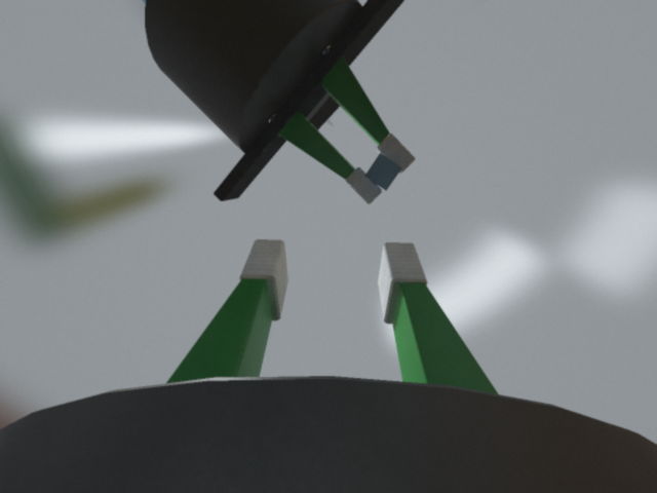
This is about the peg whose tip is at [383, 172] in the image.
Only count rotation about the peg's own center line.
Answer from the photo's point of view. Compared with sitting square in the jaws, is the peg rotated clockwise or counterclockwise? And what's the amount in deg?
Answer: counterclockwise, 11.0°
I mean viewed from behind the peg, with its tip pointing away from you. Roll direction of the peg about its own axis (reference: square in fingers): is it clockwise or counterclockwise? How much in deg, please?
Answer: clockwise, 11.0°
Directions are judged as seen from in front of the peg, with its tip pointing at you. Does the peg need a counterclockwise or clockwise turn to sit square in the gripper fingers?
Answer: clockwise
